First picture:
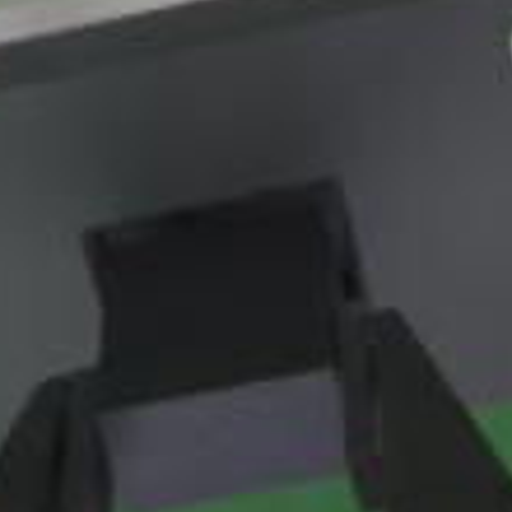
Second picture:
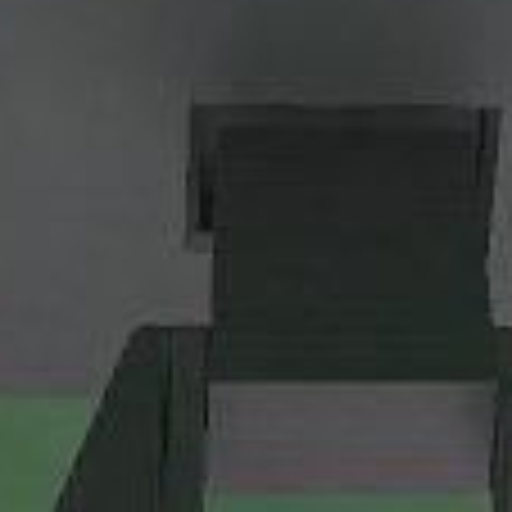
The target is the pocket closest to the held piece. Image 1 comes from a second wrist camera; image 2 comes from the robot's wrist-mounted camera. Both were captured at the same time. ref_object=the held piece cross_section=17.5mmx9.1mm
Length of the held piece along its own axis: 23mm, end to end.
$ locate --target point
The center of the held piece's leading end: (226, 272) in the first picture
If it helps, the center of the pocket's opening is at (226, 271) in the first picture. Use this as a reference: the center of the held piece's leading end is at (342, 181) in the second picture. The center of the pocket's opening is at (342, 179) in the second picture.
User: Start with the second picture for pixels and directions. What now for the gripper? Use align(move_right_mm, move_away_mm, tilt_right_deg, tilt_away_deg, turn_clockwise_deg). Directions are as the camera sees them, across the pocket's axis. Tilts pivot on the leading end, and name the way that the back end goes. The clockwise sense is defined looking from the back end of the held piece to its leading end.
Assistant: align(0.0, 0.0, 0, 0, 0)

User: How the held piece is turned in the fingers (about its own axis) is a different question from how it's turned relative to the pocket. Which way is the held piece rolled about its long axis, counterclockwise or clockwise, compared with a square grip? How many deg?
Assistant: 0 degrees
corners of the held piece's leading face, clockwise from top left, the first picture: (107, 247), (320, 202), (344, 297), (135, 341)
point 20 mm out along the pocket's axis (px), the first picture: (228, 416)
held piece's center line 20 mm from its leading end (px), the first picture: (228, 417)
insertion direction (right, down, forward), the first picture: [-0.01, -0.44, 0.90]
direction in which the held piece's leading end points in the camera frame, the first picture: [-0.01, -0.44, 0.90]
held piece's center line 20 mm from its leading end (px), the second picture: (349, 399)
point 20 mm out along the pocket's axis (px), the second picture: (349, 398)
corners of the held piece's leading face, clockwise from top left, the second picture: (217, 126), (472, 130), (462, 234), (212, 232)
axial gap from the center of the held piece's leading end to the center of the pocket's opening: 0.1 mm
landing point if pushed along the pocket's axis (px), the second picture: (342, 179)
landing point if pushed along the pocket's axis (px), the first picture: (226, 271)
